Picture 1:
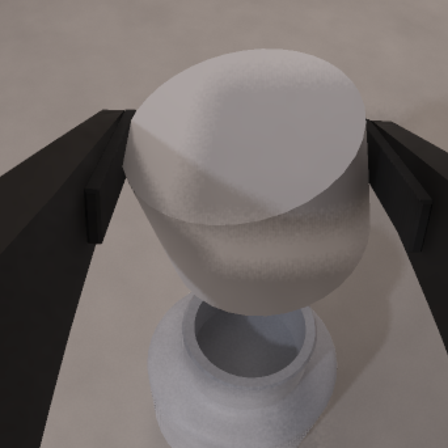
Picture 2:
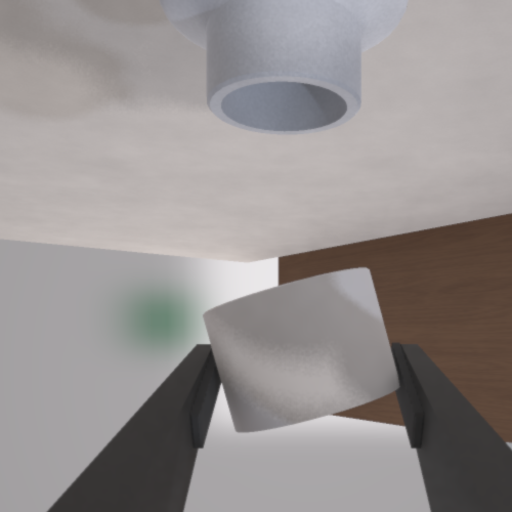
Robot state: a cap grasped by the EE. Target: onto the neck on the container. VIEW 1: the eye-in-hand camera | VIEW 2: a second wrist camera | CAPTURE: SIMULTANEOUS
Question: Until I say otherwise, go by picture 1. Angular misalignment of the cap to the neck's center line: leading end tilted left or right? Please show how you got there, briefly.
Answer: Leading end at (268, 225)
30 mm back along its center line: (241, 128)
If it were straight, that would be at (285, 125)
The difference has a component of 43.3 px left
At about 5.52 px/mm, that's 43.3 / 5.52 = 7.8 mm
Its rear end leans asin(7.8 / 30) = 15° that way, so its leading end points right
Answer: right
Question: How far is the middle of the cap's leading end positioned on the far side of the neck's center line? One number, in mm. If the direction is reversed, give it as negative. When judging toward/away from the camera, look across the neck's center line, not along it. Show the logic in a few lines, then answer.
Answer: Picture 1: leading end at (268, 225), neck at (250, 326)
Picture 2: leading end at (285, 292), neck at (284, 109)
Let g be the gap along the axis, d the offset away from picture 1's camera, and s the offset to the right in picture 1
s ≈ -0.5 mm
In picture 1 it looks 22.5 mm out along the axis: 0.45 g + 0.89 d = 22.5
In picture 2 it looks 44.1 mm out along the axis: 0.93 g + 0.35 d - 0.05 s = 44.1
Solving: g = 46.8 mm, d = 1.6 mm
Answer: +1.6
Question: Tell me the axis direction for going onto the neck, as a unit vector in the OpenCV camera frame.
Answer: [-0.02, 0.72, 0.69]
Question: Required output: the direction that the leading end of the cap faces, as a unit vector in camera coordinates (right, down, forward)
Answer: [0.24, 0.71, 0.66]
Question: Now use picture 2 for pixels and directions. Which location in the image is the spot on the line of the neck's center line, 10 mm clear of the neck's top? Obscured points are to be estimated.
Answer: (284, 148)
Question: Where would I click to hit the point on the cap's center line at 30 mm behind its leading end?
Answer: (316, 402)
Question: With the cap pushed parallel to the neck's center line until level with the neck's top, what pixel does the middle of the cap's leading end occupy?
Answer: (285, 111)
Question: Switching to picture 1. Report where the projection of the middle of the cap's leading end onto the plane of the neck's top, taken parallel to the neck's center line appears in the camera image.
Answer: (249, 321)
